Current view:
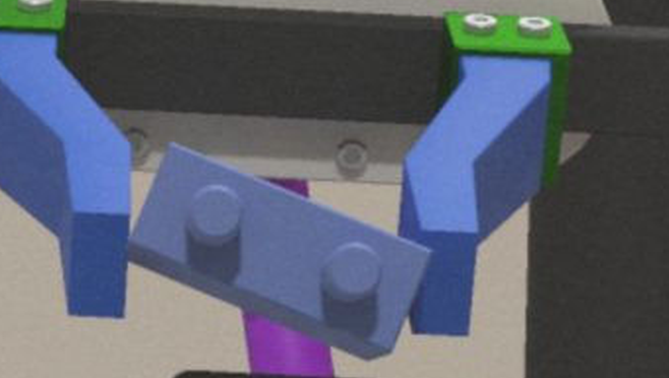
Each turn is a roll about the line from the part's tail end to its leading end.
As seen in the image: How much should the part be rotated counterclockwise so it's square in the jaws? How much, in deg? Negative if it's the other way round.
20

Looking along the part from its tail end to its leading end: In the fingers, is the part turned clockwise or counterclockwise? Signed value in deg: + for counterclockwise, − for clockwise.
20

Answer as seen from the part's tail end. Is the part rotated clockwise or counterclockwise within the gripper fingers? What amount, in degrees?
20 degrees counterclockwise
